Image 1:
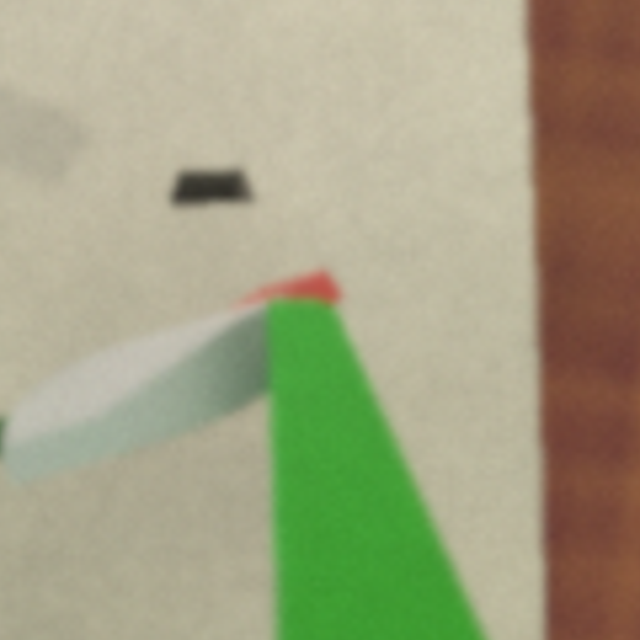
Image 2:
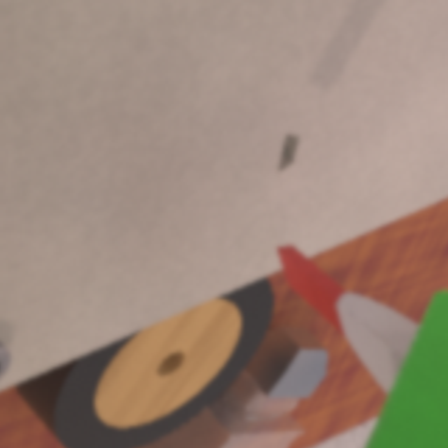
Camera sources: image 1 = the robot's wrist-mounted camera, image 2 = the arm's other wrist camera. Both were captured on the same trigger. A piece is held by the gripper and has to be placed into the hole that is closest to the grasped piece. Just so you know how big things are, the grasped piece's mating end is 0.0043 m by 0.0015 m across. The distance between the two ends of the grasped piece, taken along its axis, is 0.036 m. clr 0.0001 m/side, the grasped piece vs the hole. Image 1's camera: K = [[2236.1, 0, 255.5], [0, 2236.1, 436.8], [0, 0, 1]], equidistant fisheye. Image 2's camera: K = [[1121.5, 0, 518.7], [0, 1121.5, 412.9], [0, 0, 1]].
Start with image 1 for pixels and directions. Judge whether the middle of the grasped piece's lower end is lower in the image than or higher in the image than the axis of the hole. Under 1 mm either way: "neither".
lower

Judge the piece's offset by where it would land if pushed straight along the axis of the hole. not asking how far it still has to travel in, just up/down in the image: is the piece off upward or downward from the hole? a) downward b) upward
a
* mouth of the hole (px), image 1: (211, 186)
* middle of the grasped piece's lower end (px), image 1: (300, 292)
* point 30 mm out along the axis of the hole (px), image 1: (236, 109)

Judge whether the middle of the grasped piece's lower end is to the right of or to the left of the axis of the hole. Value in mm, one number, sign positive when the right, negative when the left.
4.1
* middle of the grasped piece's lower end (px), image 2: (288, 261)

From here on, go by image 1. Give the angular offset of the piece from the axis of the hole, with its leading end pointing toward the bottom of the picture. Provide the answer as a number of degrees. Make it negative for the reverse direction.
-12

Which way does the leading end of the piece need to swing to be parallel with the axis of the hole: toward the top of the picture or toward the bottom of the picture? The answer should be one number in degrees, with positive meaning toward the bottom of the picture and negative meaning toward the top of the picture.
12
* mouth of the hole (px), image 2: (288, 152)
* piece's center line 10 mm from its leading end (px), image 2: (347, 313)
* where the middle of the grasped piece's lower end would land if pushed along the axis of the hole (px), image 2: (229, 202)
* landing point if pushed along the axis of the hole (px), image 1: (288, 301)

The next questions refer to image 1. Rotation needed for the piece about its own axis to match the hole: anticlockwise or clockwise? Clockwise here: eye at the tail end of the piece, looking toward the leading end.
clockwise

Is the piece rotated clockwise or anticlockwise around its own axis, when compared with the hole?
anticlockwise

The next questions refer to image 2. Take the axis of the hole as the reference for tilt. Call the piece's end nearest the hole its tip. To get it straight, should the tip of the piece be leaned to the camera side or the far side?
Lean it 21° to the camera side.
